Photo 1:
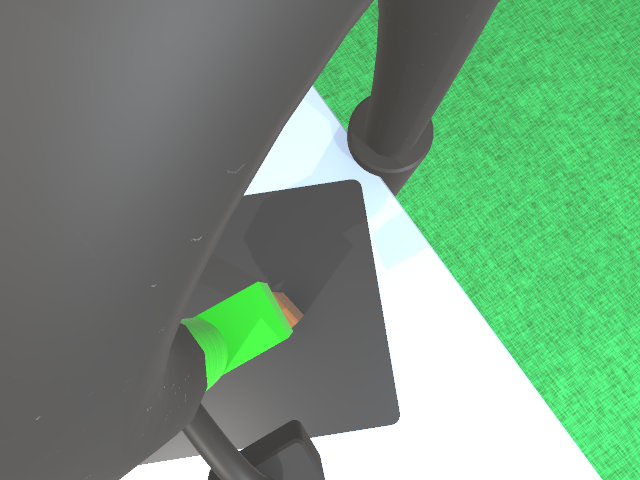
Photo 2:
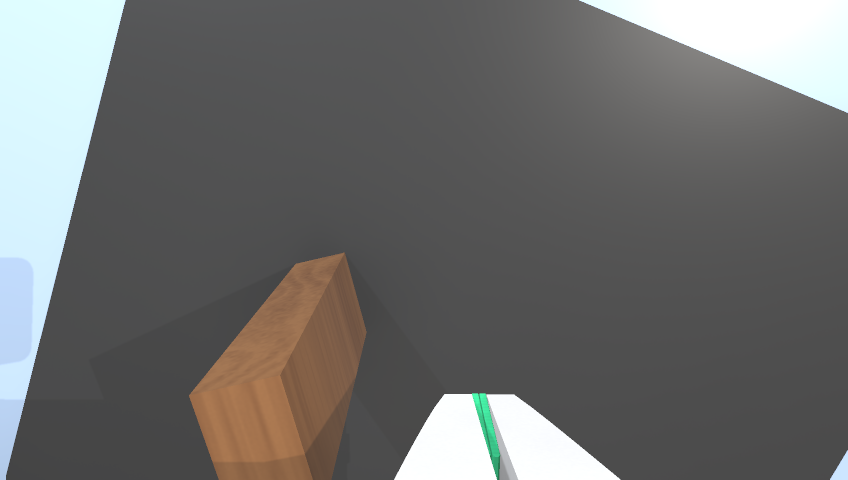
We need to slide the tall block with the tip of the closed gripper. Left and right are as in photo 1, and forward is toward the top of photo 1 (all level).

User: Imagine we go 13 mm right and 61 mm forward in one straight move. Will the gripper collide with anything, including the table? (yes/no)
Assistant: no
